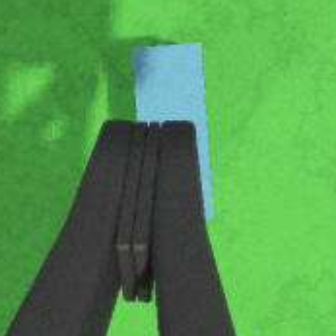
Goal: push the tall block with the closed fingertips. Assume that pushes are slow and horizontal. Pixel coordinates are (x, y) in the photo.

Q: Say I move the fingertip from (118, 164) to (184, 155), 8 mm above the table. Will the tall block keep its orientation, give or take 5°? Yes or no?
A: No
